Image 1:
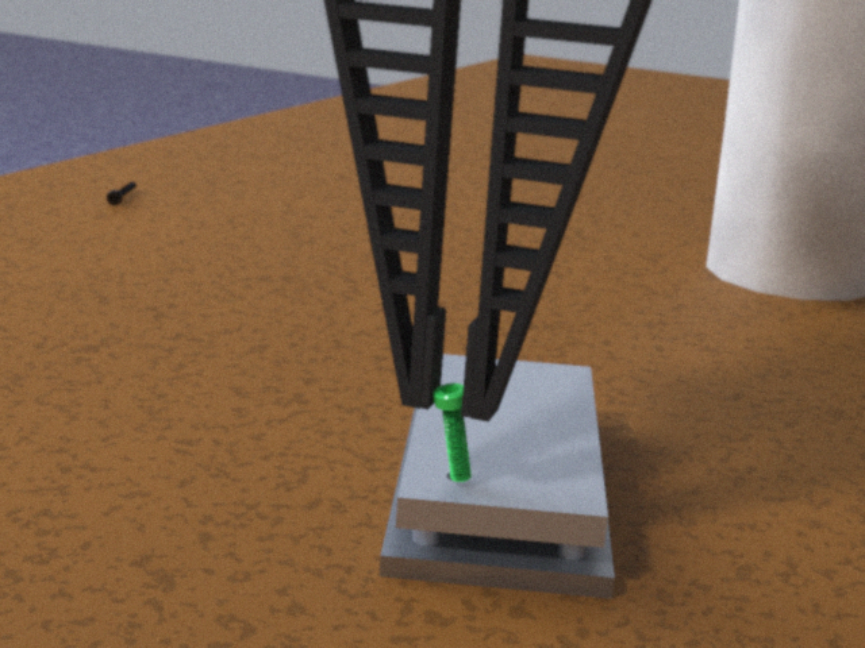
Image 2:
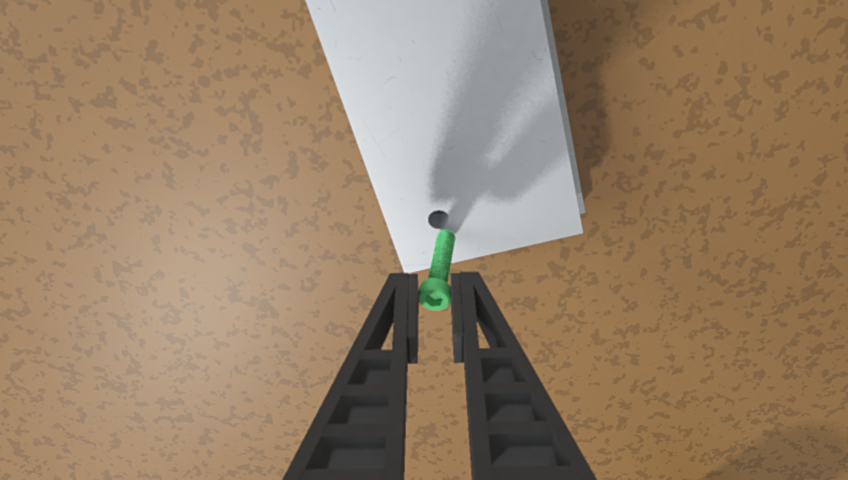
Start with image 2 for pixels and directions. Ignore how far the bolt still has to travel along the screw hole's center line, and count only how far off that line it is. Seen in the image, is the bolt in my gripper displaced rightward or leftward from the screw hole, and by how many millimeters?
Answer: Rightward, 1 mm
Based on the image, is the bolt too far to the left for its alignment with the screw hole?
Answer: No
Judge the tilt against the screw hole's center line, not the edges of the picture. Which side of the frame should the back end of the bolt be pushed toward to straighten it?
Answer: Right
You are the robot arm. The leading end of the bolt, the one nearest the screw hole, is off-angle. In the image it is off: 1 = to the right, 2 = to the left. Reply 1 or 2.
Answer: 1
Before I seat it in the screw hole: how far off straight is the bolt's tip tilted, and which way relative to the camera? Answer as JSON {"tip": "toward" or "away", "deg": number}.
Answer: {"tip": "toward", "deg": 7}
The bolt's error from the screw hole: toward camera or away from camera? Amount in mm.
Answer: Away from camera, 3 mm.
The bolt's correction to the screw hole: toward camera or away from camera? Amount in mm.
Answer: Toward camera, 3 mm.
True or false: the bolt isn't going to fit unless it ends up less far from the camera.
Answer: True
